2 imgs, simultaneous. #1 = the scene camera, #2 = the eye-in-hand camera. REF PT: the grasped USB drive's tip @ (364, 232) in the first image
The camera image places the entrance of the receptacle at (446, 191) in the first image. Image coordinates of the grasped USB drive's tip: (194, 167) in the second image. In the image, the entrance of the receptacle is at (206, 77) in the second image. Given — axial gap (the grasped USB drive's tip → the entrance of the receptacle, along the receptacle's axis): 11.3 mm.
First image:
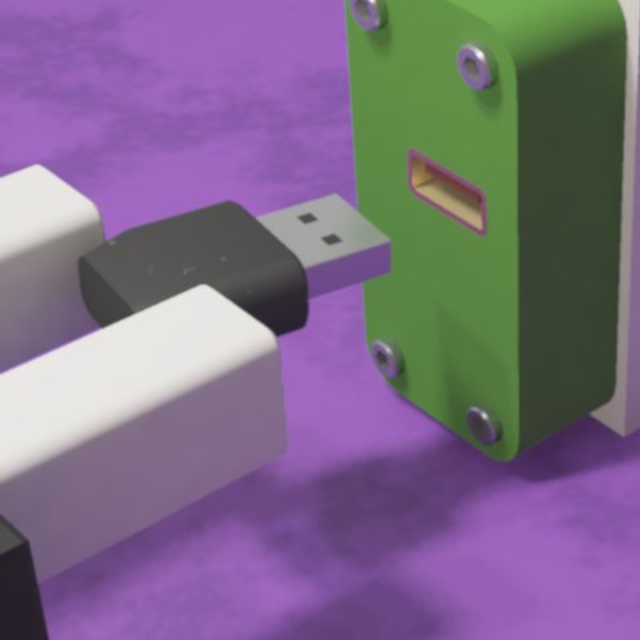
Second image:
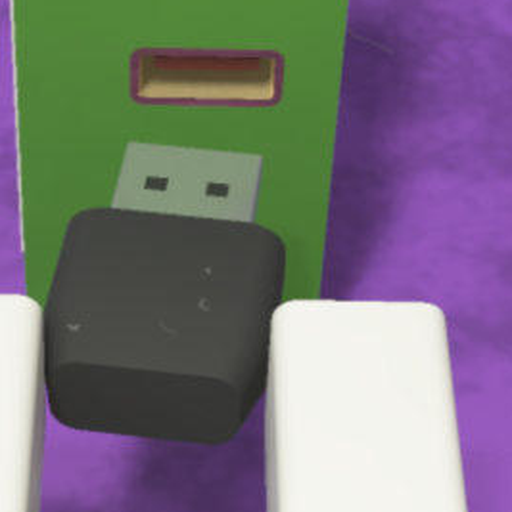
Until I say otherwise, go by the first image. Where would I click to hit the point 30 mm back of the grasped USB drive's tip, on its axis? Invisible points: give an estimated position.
(114, 310)

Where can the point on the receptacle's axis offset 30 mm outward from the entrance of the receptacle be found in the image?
(230, 290)

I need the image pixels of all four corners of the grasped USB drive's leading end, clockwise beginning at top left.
(336, 192), (392, 239), (392, 273), (337, 225)

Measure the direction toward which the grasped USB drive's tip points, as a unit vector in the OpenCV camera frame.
[0.78, -0.30, 0.55]

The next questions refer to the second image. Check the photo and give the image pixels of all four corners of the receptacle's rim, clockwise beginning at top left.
(139, 54), (275, 57), (272, 99), (139, 96)

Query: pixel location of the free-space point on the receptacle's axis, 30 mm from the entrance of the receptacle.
(207, 304)

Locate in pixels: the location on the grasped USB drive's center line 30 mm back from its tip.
(144, 399)

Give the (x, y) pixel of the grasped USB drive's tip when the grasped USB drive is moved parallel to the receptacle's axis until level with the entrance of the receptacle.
(194, 87)

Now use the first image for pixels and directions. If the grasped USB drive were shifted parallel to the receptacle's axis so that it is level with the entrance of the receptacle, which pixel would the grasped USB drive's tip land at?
(441, 197)

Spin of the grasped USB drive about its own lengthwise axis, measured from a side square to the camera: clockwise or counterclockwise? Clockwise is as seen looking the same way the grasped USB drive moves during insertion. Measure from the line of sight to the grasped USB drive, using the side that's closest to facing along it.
clockwise

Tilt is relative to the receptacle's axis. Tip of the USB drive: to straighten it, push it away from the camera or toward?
Away

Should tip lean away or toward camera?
away

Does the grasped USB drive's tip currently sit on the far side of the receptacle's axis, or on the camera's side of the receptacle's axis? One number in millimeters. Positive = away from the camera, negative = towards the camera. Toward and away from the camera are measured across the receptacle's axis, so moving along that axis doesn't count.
1.6

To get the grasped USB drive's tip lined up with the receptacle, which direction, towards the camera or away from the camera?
towards

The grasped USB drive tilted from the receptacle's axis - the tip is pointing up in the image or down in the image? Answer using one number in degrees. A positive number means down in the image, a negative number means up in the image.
6.6

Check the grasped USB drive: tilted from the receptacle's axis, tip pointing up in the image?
no
